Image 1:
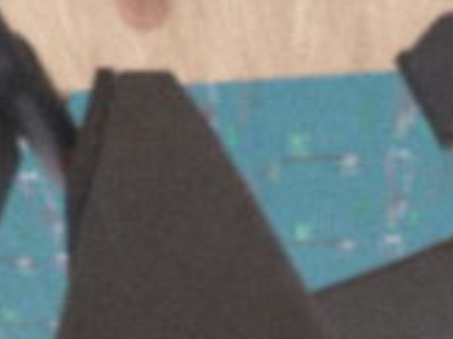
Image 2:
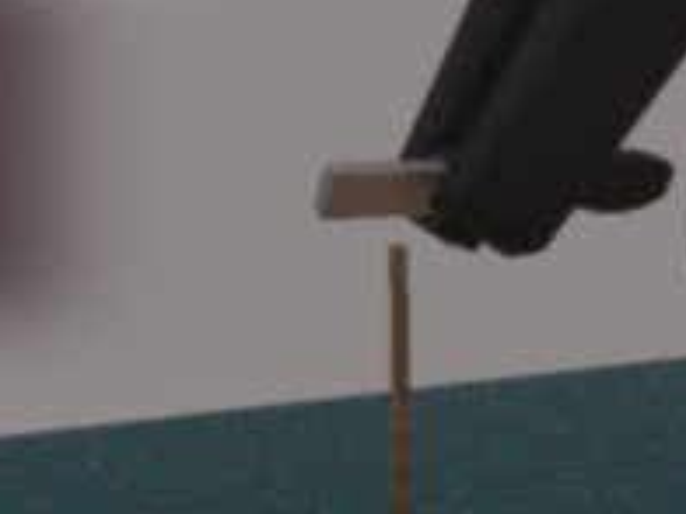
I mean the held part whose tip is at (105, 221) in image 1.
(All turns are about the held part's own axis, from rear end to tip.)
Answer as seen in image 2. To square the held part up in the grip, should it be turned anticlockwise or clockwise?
anticlockwise
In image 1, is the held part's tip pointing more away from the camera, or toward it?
away
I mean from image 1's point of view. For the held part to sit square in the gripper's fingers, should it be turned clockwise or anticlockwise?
clockwise
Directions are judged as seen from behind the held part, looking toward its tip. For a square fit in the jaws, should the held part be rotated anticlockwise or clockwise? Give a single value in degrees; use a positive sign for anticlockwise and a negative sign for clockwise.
-31
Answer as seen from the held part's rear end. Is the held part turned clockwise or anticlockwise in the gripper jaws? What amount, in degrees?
anticlockwise, 31°
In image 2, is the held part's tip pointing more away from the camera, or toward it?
toward
